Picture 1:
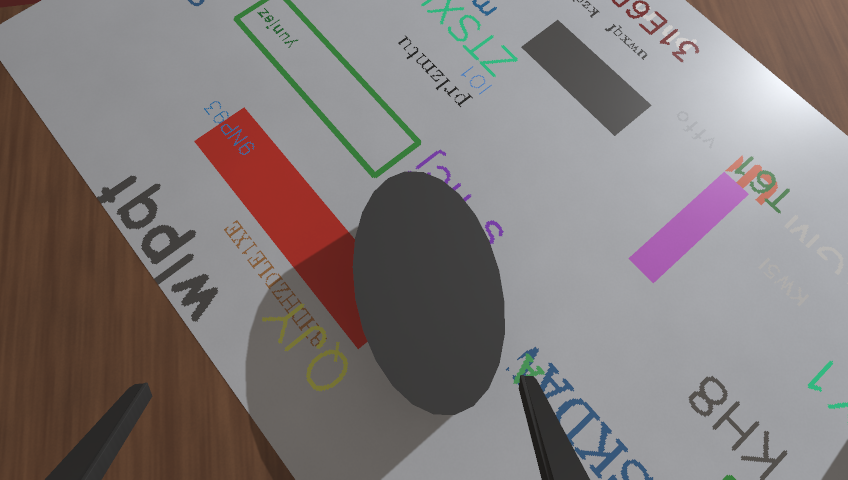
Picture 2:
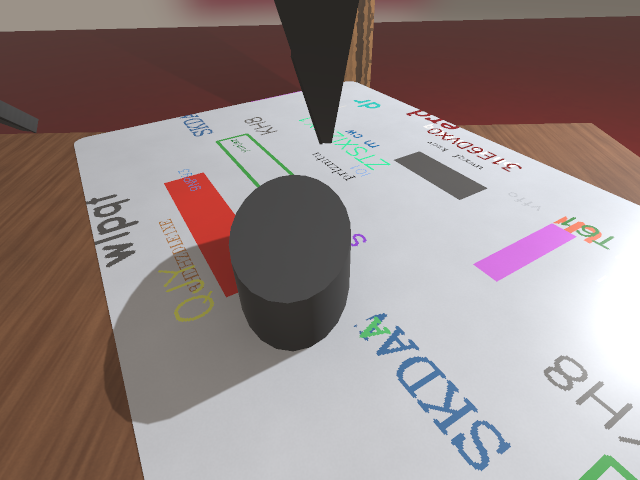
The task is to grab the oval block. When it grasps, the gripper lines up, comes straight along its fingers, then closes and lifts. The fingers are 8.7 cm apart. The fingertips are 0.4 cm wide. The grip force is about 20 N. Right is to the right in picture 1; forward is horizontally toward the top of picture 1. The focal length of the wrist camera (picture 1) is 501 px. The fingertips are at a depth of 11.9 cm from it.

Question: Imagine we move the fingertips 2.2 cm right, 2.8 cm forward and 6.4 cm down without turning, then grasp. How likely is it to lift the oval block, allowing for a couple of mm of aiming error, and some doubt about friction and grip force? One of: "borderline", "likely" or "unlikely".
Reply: likely

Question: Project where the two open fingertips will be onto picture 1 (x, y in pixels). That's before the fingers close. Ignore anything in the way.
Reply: (309, 310) and (541, 306)

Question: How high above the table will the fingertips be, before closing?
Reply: 2.4 cm

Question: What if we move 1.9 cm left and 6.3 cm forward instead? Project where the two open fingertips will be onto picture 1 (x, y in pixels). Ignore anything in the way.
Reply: (116, 145) and (437, 140)

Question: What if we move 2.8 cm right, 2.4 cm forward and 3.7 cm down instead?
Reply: (311, 310) and (581, 305)

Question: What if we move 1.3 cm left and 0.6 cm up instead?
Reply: (76, 389) and (465, 381)

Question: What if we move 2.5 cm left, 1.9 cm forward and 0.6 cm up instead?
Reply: (43, 302) and (415, 295)

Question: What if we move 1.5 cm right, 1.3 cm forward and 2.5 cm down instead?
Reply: (253, 342) and (550, 336)

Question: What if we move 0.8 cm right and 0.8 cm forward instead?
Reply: (188, 355) and (549, 348)

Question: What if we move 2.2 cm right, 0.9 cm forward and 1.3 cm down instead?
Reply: (264, 355) and (589, 349)
